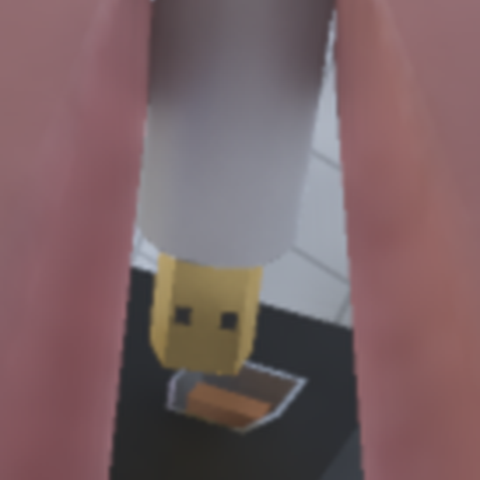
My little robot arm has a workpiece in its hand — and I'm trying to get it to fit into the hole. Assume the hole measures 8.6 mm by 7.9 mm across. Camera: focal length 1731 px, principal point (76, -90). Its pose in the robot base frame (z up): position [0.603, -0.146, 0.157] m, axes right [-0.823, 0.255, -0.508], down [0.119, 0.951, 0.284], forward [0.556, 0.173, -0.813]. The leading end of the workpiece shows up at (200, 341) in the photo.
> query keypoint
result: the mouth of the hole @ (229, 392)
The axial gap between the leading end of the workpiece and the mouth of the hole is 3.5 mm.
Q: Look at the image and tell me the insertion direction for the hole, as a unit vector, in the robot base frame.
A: [0.28, 0.96, 0.00]
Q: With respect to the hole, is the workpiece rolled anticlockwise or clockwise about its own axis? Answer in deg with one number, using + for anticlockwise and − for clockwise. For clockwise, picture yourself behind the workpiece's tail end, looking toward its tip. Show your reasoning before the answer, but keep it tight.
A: Across its tip, its midline runs from (150, 335) to (251, 347)
Matched to the hole, that would run from (156, 321) to (246, 361)
So it's rolled about 25° anticlockwise
Final answer: 25
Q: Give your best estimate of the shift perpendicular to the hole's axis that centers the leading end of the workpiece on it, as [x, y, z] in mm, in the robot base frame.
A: [-2.6, 0.8, 0.4]
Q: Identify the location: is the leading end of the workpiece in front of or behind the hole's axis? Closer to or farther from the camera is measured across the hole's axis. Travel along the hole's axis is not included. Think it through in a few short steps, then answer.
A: Tip at (200, 341), hole at (229, 392)
Gap along the axis ≈ 3.5 mm
Pushed straight in, it lands at (200, 379)
Its miss has a component of 11.5 px away from the viewer
Scale that way ≈ 7.29 px/mm
Offset = 11.5 / 7.29 = 1.6 mm
Final answer: behind
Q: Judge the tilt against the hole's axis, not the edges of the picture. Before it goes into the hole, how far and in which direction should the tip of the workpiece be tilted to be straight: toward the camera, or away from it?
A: 10° toward the camera
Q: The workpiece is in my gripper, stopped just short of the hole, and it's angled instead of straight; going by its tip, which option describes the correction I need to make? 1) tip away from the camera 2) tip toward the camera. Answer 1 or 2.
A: 2
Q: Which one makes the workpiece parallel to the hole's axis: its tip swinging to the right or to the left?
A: right
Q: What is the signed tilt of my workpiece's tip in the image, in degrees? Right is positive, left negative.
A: -5°
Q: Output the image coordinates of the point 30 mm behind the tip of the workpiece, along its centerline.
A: (240, 23)
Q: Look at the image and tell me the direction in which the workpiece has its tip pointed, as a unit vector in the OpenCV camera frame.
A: [-0.06, 0.87, 0.48]
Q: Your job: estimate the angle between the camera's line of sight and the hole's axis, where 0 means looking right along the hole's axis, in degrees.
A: 56°
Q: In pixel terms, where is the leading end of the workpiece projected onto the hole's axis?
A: (229, 353)
